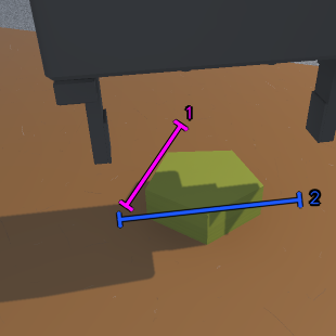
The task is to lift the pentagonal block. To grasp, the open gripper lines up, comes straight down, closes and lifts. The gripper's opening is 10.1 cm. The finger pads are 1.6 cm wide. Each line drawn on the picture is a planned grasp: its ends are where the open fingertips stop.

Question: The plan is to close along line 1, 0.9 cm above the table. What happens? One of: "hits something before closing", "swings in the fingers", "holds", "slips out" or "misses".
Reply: misses
